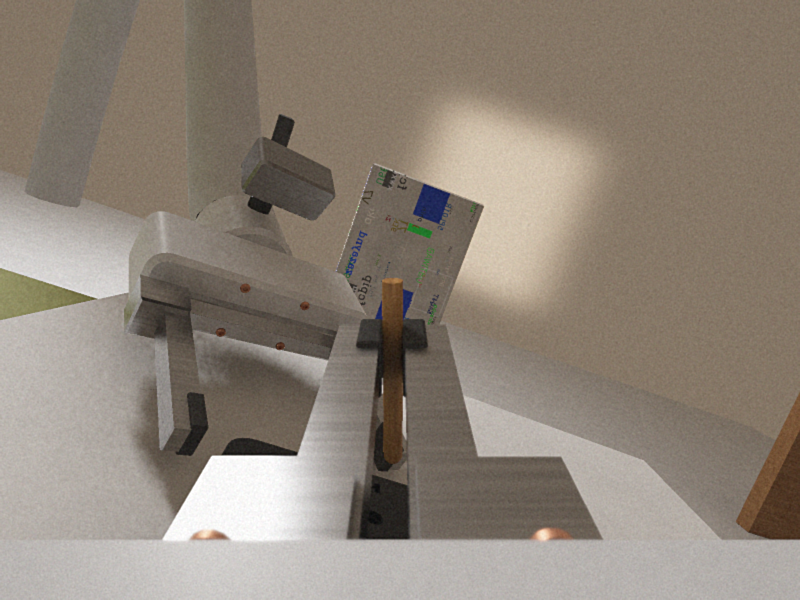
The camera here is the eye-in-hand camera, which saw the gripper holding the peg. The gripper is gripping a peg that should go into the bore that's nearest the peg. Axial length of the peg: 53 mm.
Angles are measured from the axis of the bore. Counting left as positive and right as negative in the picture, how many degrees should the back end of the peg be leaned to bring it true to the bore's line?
-18°
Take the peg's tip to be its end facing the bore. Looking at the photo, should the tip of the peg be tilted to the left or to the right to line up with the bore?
To the left.
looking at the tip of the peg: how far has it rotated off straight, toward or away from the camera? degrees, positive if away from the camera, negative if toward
+13°
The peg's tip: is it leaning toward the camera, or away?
away
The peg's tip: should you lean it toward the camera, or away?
toward
